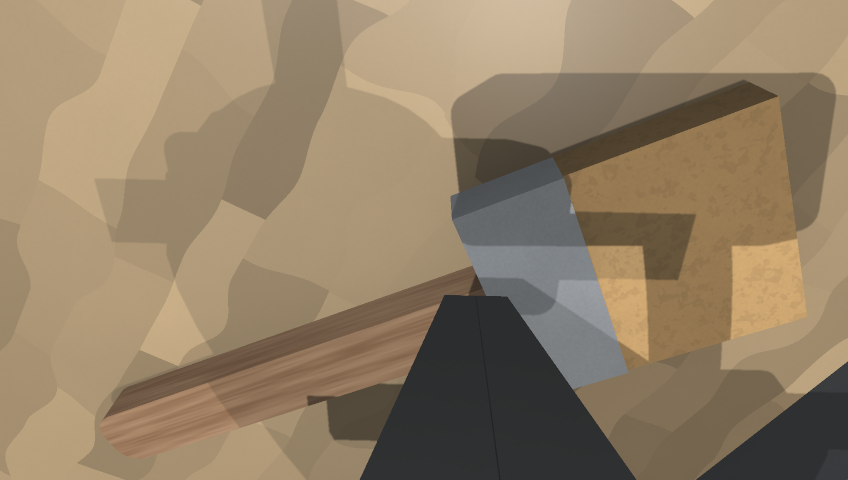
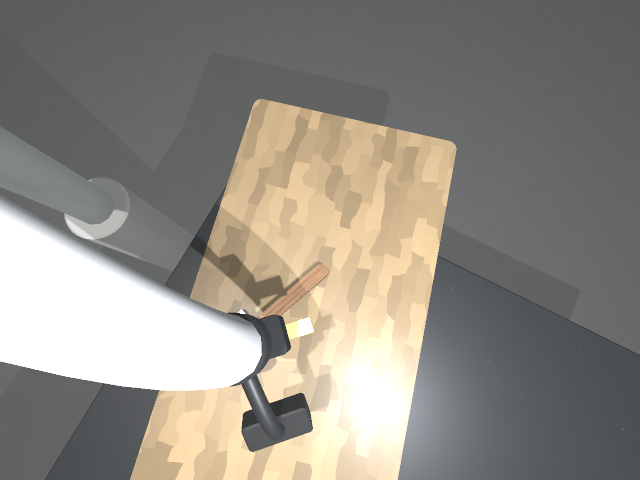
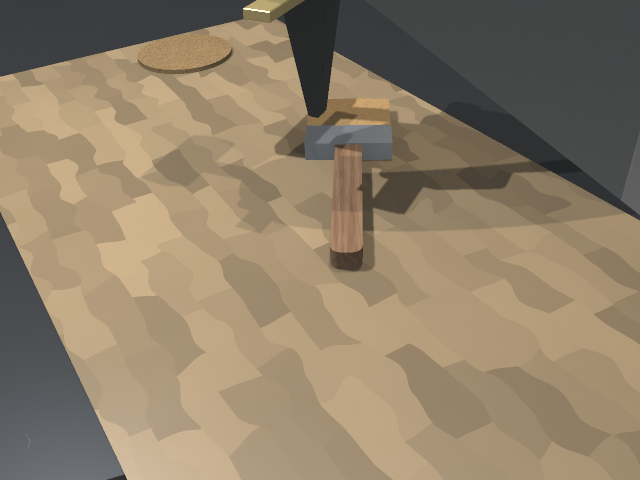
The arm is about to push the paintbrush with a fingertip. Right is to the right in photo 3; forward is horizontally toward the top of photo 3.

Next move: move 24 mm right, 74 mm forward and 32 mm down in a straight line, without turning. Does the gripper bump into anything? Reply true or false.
true
